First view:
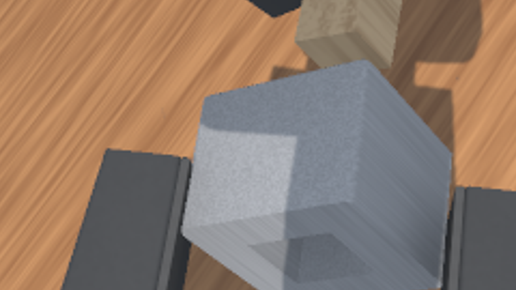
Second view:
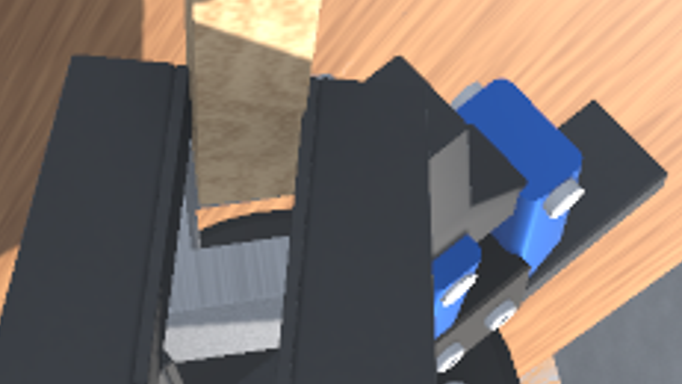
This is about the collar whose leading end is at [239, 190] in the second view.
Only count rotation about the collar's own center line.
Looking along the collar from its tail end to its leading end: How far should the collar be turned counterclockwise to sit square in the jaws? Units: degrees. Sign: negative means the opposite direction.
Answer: -31
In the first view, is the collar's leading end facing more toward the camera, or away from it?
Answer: away
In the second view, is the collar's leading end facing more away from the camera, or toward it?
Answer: toward
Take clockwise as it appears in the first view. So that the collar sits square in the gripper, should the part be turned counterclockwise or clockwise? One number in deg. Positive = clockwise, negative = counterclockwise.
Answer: +31
